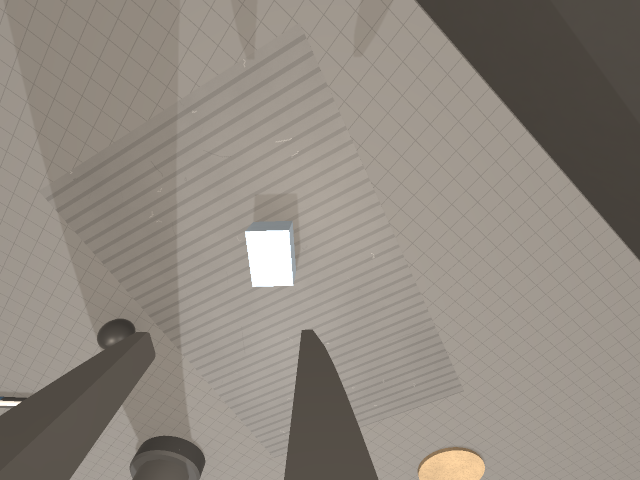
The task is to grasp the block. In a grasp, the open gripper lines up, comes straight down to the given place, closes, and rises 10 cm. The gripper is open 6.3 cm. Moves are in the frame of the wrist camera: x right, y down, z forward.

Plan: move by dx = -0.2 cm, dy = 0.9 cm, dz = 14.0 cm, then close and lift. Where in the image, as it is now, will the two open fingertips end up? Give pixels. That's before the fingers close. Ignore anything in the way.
[244, 294] and [310, 293]

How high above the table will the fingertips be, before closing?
1.6 cm

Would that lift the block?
No

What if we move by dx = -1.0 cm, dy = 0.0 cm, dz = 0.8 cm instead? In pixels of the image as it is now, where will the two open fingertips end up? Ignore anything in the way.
[140, 336] and [280, 334]

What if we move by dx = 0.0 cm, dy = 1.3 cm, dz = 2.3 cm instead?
[181, 351] and [305, 349]

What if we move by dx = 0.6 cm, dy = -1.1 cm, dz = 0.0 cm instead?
[166, 318] and [316, 316]

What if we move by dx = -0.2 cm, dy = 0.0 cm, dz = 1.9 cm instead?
[172, 328] and [300, 326]

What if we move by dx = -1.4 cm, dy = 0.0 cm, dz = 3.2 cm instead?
[164, 320] and [279, 318]

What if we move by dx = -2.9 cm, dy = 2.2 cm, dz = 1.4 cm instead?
[109, 379] and [242, 377]

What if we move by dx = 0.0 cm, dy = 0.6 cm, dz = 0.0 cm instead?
[152, 357] and [302, 355]

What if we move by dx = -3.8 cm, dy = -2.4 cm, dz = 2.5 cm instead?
[110, 277] and [232, 275]
